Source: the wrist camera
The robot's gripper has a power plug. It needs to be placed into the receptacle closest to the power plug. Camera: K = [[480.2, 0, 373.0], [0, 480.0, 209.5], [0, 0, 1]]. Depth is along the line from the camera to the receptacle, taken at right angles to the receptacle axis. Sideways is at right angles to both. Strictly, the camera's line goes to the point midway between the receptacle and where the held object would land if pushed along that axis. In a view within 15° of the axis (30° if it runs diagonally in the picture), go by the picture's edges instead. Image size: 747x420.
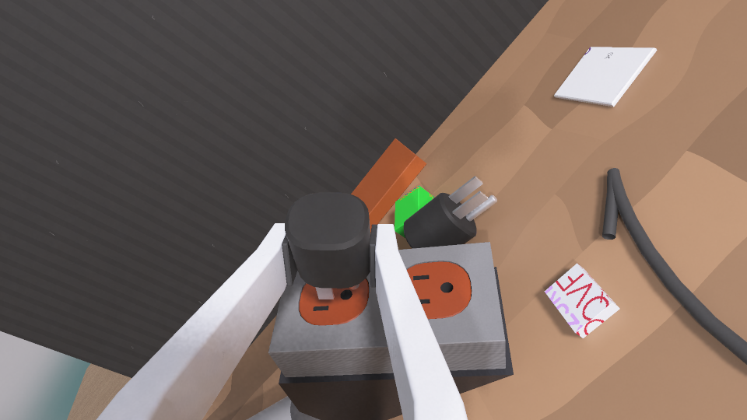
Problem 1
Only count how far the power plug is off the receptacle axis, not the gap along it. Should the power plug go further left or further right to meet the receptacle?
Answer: left
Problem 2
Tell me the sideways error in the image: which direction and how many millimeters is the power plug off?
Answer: Right, 4.3 mm
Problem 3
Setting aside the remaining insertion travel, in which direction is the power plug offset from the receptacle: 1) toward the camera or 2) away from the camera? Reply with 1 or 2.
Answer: 1
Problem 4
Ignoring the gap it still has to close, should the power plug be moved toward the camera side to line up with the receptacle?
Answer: No
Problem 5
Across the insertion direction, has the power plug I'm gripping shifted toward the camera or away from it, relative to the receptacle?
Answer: It has shifted toward the camera.
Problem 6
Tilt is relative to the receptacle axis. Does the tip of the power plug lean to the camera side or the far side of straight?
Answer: It leans to the far side, by 10°.
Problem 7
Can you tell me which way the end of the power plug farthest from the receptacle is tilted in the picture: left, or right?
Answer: Right
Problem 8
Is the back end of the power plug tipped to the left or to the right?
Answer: right
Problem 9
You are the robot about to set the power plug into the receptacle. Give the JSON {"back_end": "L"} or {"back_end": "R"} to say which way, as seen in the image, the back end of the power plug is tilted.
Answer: {"back_end": "R"}
